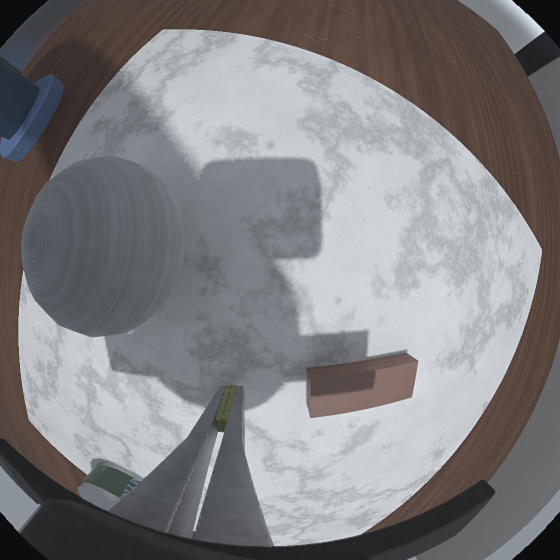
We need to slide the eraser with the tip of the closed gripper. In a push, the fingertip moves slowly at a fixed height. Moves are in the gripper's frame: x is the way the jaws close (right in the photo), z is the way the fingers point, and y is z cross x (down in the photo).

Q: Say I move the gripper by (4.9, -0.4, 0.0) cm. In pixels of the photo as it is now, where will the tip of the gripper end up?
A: (336, 378)

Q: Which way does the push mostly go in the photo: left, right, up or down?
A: right

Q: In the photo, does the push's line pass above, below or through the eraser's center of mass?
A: Above it

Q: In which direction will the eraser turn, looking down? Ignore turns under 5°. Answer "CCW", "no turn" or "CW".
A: CW
